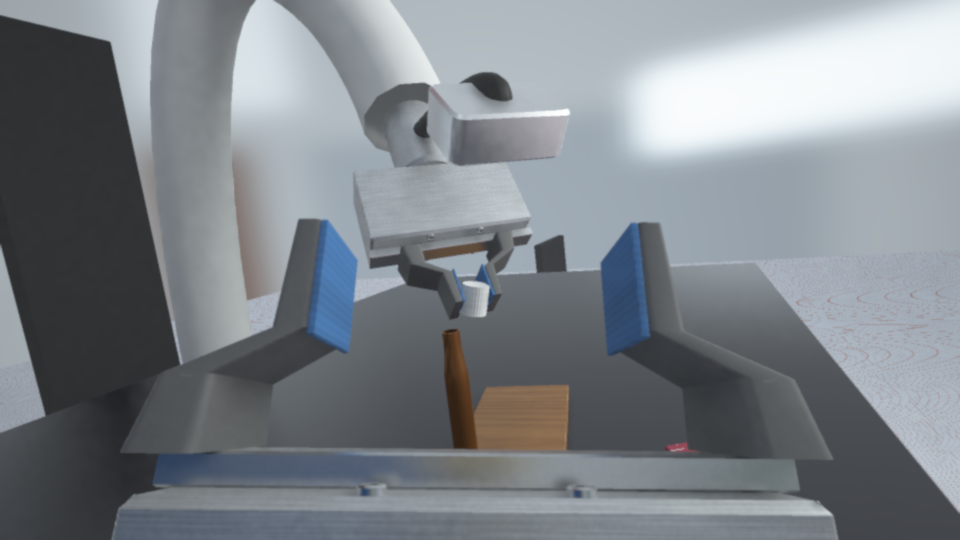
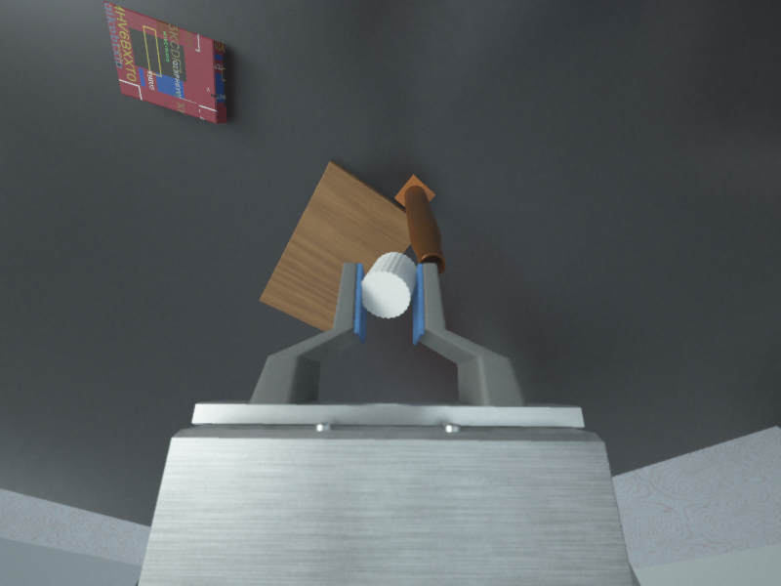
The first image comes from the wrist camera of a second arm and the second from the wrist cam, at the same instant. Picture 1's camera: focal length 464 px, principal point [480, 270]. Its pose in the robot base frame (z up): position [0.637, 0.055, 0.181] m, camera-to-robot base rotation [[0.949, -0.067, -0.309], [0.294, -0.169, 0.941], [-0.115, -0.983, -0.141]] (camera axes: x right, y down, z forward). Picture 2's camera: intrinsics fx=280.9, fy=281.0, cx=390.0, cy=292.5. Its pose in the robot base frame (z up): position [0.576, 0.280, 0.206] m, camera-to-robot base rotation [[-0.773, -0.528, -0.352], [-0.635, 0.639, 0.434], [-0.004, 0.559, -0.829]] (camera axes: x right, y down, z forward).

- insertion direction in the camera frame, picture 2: [0.00, -0.56, 0.83]
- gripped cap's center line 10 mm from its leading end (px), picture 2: [389, 284]
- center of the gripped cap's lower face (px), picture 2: [395, 273]
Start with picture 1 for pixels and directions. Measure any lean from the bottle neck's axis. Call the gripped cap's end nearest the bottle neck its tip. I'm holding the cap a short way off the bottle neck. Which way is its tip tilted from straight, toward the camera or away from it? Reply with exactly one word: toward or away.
away
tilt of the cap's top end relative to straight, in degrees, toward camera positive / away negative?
+3°
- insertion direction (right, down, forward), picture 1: [0.12, 0.98, 0.14]
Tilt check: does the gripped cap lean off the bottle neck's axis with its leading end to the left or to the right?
left
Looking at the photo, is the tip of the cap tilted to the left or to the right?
To the left.
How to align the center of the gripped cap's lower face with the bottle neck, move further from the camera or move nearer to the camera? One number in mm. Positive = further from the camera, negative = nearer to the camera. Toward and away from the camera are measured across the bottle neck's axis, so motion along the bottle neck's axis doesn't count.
-3.3
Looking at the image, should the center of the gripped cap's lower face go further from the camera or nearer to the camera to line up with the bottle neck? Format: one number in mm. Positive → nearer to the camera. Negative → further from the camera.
+3.3
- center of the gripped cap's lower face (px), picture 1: [472, 313]
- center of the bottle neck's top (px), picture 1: [450, 331]
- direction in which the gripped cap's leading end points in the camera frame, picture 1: [-0.12, 0.98, 0.17]
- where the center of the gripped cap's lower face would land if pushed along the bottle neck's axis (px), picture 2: [395, 262]
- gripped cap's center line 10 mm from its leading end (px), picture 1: [474, 297]
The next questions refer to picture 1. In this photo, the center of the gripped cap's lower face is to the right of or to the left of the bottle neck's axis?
right
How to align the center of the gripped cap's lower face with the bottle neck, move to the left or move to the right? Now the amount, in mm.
14.8 mm left
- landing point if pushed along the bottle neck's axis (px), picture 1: [474, 326]
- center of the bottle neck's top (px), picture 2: [432, 266]
